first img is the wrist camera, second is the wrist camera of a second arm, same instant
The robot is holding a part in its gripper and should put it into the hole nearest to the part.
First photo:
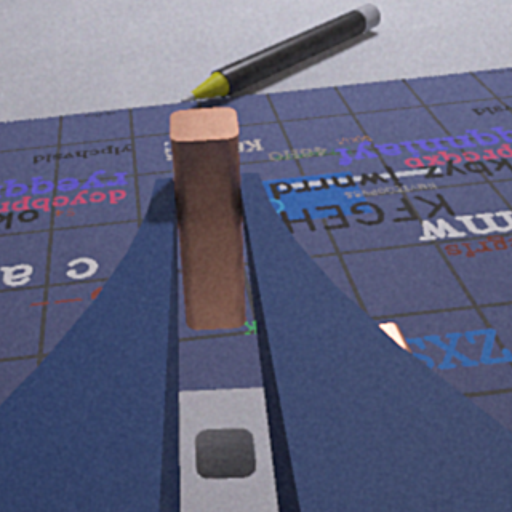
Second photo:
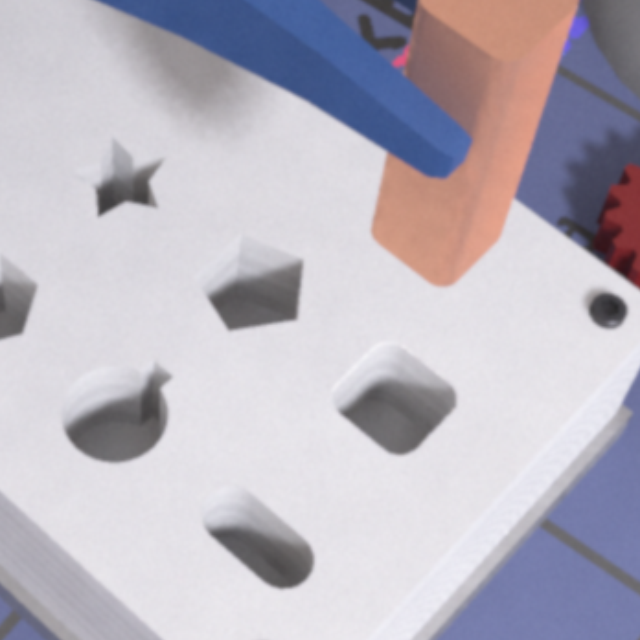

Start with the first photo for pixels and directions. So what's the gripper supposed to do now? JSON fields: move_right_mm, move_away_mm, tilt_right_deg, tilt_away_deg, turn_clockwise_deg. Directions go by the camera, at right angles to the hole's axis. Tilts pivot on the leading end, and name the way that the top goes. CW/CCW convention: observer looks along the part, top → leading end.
{"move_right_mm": 0.0, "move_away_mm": 0.4, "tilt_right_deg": 0, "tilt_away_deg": 0, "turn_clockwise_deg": 0}
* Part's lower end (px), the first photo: [215, 308]
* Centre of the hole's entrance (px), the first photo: [224, 452]
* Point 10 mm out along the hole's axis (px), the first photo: [222, 418]
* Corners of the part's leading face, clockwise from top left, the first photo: [185, 291], [242, 288], [247, 327], [186, 330]
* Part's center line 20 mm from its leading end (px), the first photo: [209, 218]
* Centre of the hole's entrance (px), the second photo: [394, 397]
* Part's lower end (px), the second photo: [436, 230]
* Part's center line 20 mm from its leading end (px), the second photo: [465, 120]
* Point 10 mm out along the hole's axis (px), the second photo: [404, 359]
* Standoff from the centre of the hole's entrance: 39 mm
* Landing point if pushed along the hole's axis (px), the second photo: [391, 395]
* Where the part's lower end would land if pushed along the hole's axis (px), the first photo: [224, 454]
